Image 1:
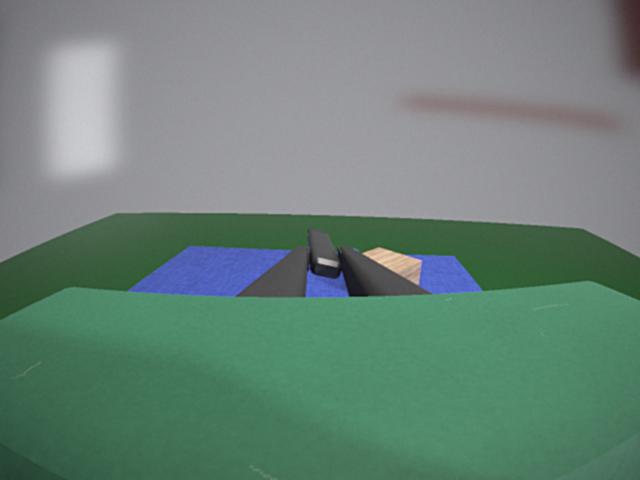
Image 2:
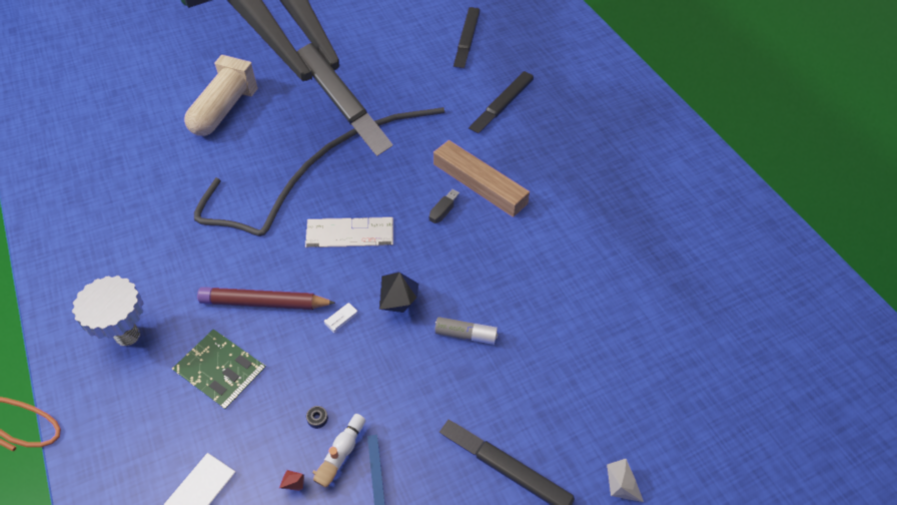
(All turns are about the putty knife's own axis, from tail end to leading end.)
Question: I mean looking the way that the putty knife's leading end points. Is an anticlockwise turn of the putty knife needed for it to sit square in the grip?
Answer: Yes

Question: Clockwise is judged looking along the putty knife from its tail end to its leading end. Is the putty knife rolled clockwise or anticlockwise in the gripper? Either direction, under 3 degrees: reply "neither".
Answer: Clockwise

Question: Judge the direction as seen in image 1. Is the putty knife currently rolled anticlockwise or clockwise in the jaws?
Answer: Clockwise
